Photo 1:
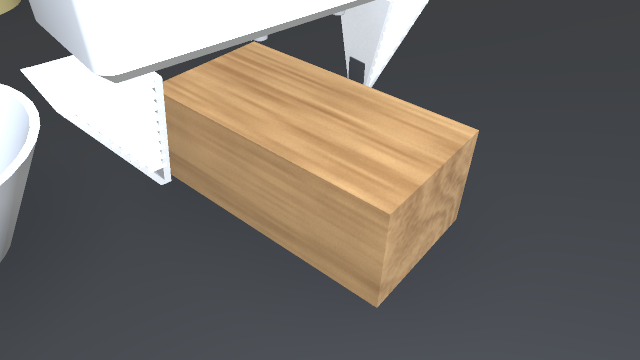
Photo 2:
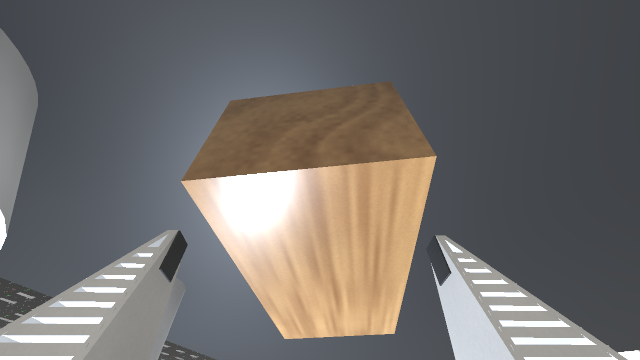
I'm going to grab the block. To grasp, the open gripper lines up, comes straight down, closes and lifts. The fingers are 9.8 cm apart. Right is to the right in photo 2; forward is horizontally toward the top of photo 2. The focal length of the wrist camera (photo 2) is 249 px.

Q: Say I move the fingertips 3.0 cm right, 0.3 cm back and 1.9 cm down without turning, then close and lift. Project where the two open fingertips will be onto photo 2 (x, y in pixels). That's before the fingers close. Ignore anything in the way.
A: (269, 207) and (478, 212)

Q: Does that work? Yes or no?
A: No

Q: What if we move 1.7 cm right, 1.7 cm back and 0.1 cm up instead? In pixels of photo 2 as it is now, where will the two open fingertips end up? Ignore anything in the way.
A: (236, 261) and (455, 265)

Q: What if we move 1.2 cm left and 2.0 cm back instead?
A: (172, 264) and (390, 267)

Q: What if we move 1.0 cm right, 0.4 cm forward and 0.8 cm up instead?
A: (200, 249) and (467, 254)

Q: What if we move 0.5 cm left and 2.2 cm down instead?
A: (193, 197) and (404, 202)

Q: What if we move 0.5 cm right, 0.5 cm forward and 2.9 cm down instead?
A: (215, 178) and (422, 184)
